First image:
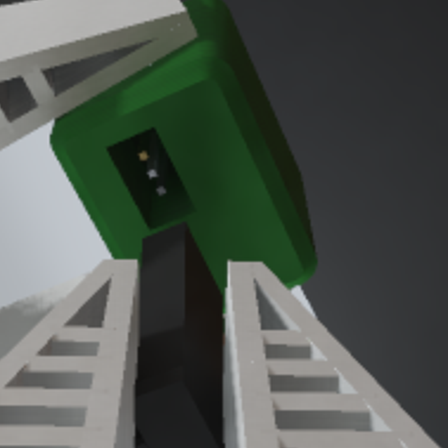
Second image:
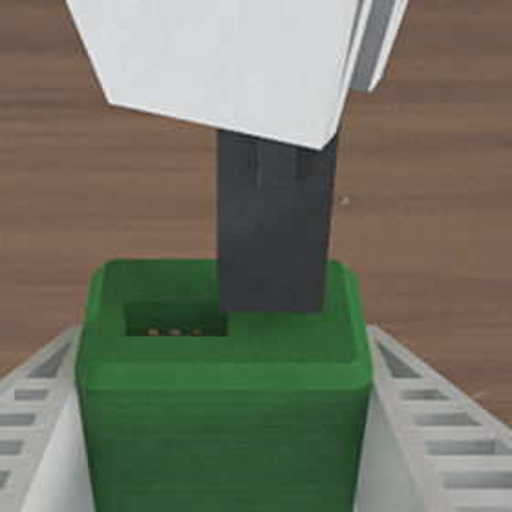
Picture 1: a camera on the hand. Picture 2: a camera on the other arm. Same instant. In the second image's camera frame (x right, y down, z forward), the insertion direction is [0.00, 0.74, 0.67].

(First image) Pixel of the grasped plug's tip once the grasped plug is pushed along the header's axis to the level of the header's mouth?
(183, 253)
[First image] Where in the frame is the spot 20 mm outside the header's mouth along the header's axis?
(144, 283)
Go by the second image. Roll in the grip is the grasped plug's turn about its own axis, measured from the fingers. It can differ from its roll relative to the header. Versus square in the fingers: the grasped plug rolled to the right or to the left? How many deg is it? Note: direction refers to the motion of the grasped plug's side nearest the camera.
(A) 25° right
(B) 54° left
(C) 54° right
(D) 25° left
A
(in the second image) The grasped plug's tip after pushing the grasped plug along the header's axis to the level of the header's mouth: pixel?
(268, 322)
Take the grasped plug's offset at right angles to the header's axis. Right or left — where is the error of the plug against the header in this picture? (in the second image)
Right
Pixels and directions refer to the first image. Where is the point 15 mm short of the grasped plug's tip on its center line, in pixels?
(181, 348)
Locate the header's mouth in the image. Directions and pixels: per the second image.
(174, 319)
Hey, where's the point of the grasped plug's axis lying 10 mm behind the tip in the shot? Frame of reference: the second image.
(273, 198)
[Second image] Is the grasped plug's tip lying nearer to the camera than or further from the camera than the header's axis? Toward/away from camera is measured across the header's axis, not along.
Nearer
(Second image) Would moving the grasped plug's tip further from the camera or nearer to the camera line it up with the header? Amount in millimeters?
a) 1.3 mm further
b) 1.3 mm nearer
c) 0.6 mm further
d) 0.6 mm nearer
c
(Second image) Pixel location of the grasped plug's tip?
(269, 299)
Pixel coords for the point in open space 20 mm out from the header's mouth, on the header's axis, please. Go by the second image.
(164, 108)
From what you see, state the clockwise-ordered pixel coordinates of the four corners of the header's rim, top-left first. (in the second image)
(123, 301), (227, 301), (227, 336), (118, 336)
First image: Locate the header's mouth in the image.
(151, 180)
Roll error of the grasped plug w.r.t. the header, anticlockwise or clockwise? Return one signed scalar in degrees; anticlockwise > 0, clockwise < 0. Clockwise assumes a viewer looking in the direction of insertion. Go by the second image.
-1
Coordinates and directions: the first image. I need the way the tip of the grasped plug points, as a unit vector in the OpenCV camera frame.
[0.00, -0.57, 0.82]
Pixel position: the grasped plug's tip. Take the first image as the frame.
(183, 265)
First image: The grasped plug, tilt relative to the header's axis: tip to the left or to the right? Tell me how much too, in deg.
0°
